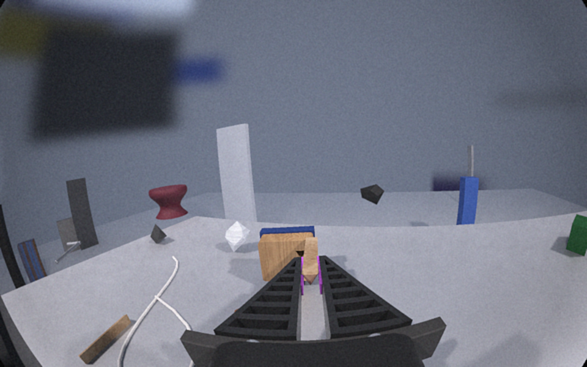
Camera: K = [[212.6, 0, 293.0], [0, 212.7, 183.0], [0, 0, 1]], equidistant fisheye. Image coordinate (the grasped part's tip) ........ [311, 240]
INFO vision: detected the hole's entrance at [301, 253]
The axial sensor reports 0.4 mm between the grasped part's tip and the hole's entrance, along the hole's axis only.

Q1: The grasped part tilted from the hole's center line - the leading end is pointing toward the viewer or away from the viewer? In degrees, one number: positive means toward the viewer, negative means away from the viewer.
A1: -3

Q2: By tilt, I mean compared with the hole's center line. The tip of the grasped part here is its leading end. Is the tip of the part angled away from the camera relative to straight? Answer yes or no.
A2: yes

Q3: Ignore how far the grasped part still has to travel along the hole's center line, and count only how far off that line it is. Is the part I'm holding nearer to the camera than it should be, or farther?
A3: It's nearer than it should be.

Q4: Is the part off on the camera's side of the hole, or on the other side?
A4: the camera's side

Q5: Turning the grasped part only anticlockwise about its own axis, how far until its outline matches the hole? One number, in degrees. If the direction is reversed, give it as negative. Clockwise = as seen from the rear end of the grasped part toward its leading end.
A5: 0

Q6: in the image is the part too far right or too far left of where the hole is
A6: too far right

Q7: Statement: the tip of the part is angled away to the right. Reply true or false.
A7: true

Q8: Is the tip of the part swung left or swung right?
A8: It's swung right.
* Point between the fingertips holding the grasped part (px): [310, 261]
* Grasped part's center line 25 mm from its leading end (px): [311, 254]
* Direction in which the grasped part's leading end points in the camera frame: [0.10, -0.10, 0.99]
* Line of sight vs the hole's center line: 27°
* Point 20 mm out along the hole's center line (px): [301, 266]
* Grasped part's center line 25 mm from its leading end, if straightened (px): [313, 255]
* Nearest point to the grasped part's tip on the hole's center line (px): [301, 253]
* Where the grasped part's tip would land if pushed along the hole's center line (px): [311, 240]
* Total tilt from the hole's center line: 4°
